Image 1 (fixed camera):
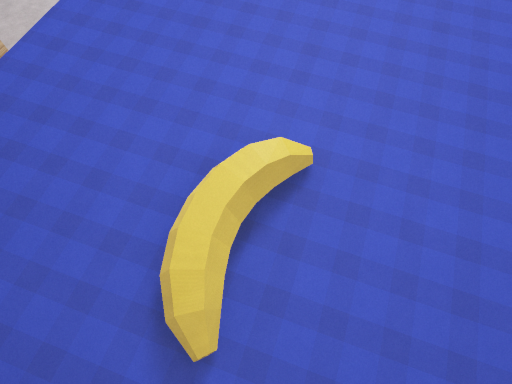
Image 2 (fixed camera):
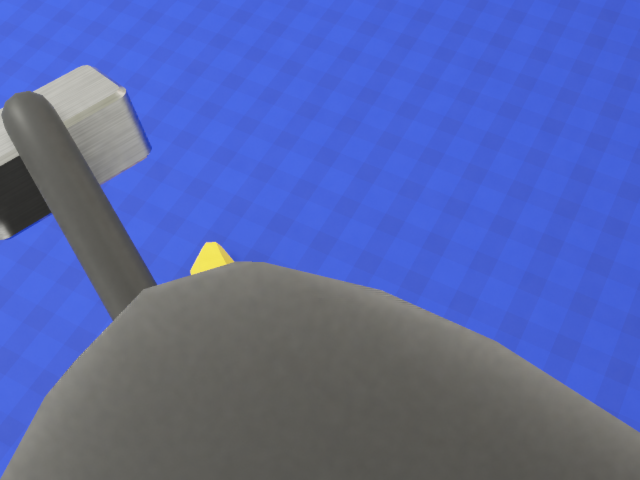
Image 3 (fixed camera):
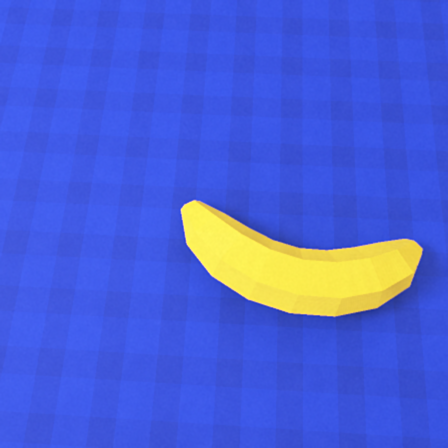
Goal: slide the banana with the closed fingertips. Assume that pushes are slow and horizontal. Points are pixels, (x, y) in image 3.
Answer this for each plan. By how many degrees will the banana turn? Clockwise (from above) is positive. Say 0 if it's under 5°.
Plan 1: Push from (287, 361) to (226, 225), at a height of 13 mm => 32
